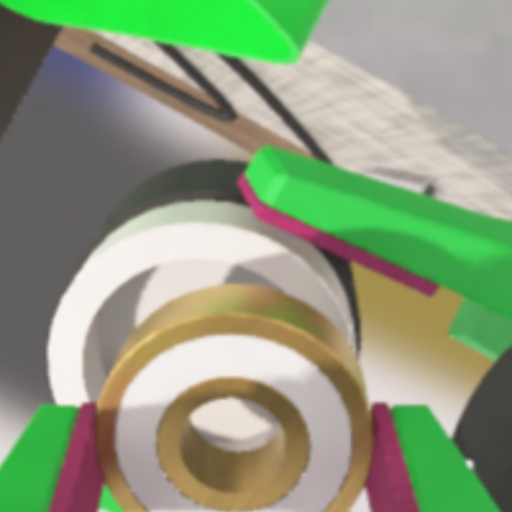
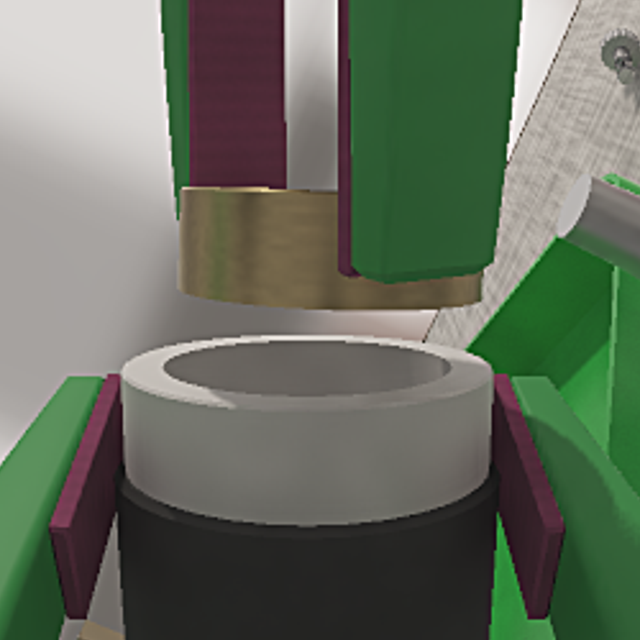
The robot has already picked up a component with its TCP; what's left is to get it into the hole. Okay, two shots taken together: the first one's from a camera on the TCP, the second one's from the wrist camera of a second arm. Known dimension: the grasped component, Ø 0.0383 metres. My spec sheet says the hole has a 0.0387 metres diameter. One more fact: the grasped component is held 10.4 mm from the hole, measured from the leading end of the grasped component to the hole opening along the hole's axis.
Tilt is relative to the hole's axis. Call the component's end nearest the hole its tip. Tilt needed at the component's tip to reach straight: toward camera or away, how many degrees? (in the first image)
Toward, 2°

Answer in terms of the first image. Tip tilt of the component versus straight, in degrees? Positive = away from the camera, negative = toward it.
+2°

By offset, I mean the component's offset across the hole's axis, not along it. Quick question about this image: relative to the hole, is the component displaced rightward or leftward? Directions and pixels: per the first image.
It's displaced rightward.

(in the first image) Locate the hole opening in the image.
(200, 374)

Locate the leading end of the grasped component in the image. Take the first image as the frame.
(237, 407)

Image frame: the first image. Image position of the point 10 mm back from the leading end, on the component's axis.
(233, 438)

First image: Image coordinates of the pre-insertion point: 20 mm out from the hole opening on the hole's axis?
(186, 435)

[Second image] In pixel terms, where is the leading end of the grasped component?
(330, 291)

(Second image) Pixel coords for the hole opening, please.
(307, 364)

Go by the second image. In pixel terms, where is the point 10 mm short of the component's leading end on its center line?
(332, 212)

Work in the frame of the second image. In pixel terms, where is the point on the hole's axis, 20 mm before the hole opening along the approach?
(307, 214)

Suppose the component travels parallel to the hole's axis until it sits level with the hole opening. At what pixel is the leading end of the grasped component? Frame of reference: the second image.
(329, 372)

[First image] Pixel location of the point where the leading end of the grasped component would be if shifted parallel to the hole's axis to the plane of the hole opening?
(241, 377)
